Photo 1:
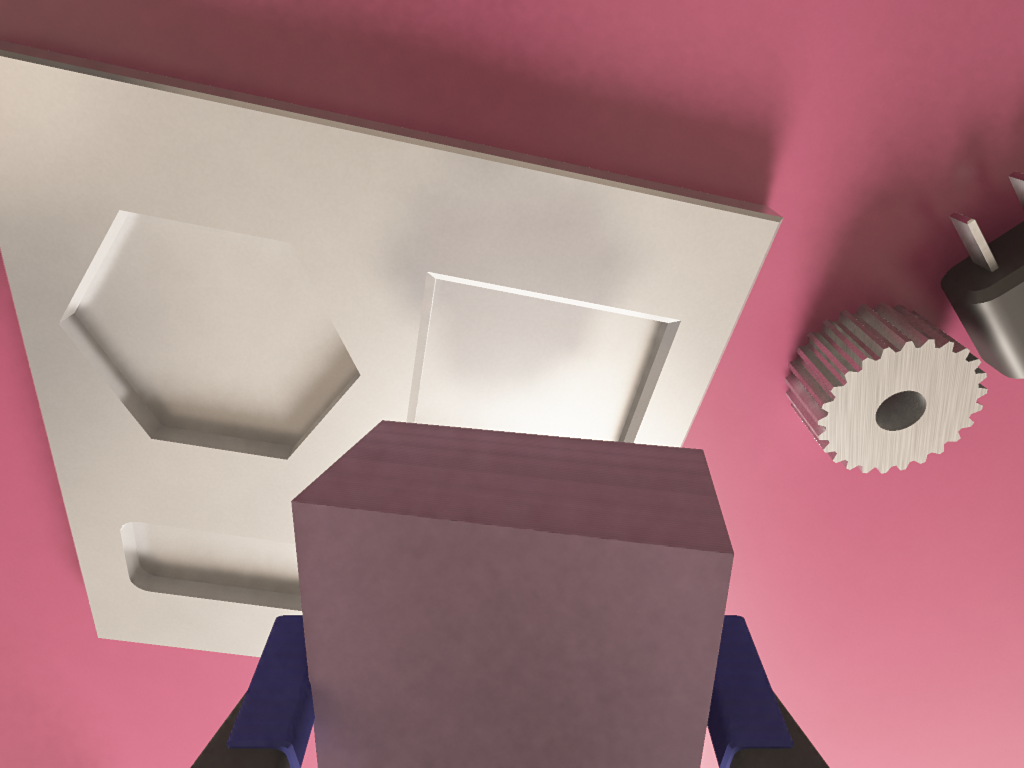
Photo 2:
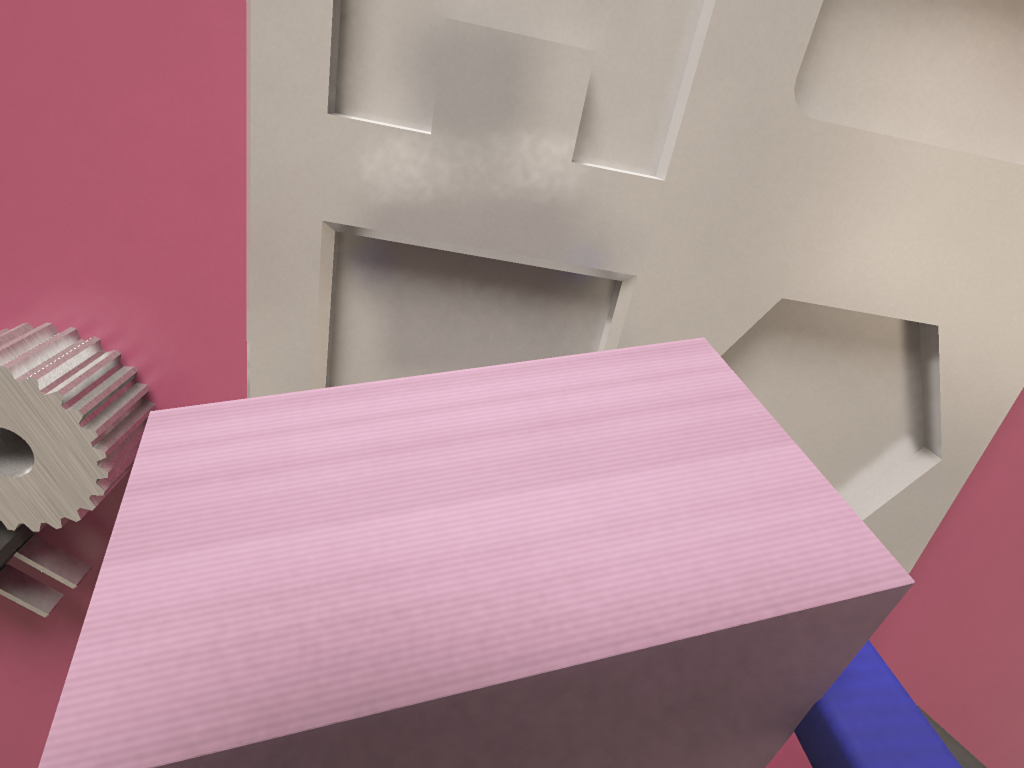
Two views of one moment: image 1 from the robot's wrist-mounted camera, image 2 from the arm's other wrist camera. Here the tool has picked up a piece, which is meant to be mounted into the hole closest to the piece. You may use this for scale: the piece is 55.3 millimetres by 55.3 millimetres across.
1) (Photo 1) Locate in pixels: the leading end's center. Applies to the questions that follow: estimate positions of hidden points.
[530, 572]

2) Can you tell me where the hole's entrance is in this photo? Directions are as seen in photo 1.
[528, 404]

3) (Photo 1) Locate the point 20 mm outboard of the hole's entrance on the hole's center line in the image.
[531, 452]

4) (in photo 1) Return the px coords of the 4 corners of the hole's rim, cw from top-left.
[434, 281], [670, 326], [603, 501], [407, 471]

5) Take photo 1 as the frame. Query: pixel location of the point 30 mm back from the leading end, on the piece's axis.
[496, 698]

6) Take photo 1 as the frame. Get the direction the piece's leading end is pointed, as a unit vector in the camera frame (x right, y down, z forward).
[0.19, -0.30, 0.94]

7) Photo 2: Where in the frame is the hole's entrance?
[461, 390]

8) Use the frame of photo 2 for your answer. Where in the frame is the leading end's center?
[461, 539]

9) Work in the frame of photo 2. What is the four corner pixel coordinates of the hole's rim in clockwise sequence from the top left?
[332, 233], [624, 284], [561, 513], [317, 484]

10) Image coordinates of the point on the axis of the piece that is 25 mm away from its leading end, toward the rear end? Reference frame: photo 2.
[507, 745]

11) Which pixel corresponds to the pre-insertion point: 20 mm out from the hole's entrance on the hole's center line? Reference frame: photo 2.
[459, 439]

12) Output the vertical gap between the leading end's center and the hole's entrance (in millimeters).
51.7 mm

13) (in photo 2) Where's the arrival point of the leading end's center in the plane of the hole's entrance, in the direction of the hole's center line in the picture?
[465, 374]

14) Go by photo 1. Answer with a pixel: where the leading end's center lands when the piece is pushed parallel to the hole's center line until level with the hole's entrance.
[524, 416]

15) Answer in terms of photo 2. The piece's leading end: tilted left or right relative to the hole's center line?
left

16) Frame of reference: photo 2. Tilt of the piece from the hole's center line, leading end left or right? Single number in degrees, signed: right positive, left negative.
-11.8

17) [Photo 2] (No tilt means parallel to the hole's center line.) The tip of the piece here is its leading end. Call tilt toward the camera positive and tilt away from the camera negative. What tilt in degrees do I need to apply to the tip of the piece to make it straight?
-13.2°

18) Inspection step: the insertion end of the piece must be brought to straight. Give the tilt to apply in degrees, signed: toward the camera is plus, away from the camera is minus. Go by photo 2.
-13.2°

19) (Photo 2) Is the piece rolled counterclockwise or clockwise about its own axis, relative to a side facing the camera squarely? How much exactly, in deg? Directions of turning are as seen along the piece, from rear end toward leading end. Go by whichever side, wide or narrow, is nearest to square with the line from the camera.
clockwise, 5.9°

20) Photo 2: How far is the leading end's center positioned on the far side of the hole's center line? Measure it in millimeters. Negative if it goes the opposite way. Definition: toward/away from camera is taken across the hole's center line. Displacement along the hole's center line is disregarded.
-3.8

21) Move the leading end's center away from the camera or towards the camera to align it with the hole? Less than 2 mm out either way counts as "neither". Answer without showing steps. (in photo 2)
away

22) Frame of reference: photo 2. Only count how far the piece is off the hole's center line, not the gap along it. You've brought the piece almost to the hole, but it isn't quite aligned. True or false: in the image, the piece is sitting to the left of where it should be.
False

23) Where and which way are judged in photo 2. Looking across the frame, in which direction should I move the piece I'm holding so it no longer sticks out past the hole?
To the left.

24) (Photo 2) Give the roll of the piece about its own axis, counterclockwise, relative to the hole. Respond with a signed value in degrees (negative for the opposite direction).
11.5

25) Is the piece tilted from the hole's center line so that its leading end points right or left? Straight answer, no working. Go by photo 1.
right

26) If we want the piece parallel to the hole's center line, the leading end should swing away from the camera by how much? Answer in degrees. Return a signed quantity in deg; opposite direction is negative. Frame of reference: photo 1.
-14.6
